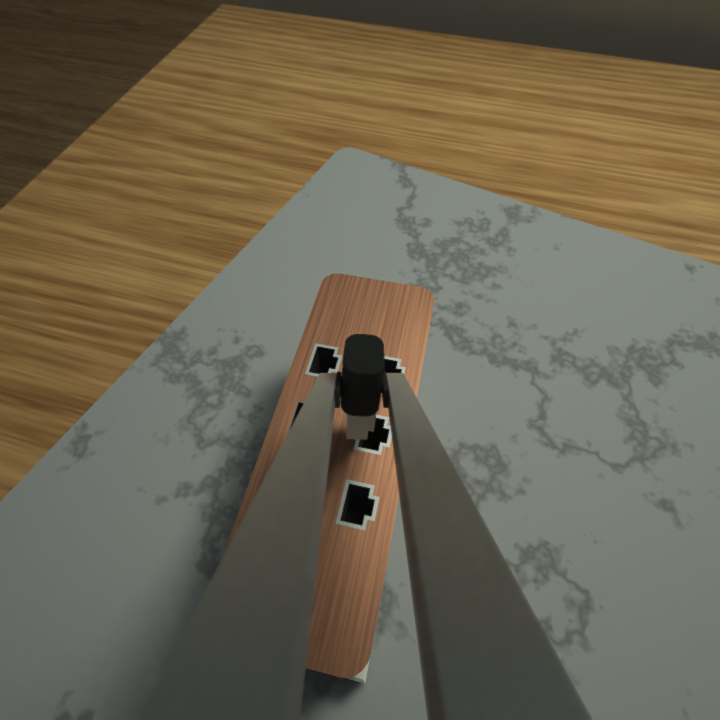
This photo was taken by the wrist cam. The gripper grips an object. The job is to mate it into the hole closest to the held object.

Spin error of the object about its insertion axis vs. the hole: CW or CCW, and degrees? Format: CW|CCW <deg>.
CCW 12.6

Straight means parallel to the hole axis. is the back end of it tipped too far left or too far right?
right

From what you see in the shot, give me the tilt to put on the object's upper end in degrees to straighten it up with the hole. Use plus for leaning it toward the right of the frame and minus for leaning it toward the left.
-3.7°

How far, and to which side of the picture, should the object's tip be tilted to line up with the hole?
3.7° to the right

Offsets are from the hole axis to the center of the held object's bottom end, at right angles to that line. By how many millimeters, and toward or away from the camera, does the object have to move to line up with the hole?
1 mm away from the camera.

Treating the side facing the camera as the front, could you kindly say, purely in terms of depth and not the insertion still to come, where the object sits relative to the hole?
In front of it

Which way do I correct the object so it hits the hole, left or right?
right

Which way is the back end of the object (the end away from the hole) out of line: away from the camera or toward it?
Away from the camera

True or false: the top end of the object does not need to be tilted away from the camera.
True

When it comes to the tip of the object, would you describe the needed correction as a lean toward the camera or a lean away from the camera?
Away
